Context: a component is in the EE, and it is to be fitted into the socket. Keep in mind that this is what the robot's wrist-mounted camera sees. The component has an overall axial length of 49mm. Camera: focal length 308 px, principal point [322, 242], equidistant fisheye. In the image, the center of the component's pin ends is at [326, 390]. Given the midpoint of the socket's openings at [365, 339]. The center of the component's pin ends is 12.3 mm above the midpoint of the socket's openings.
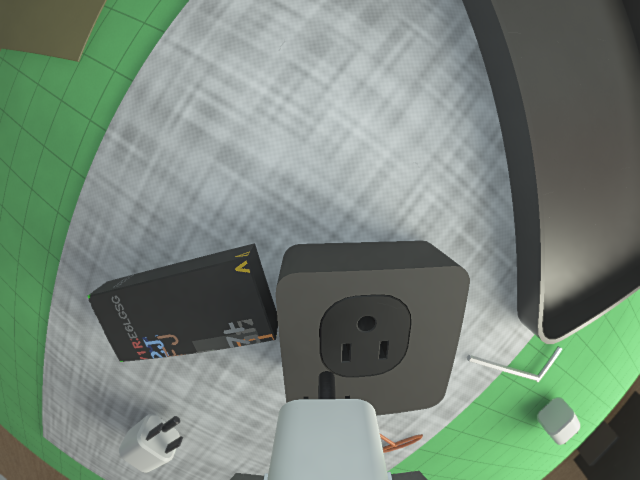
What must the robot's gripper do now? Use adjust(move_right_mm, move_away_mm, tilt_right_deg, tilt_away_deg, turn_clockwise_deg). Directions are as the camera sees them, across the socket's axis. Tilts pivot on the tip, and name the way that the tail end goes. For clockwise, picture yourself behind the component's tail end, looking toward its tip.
adjust(15.1, -7.9, 3, 3, 0)
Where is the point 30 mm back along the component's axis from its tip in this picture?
[327, 469]
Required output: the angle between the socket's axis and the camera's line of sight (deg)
36°
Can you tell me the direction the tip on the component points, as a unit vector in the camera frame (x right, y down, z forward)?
[0.00, -0.23, 0.97]
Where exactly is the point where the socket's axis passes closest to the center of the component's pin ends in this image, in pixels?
[372, 362]
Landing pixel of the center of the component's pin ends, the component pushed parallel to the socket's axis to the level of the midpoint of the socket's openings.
[324, 366]
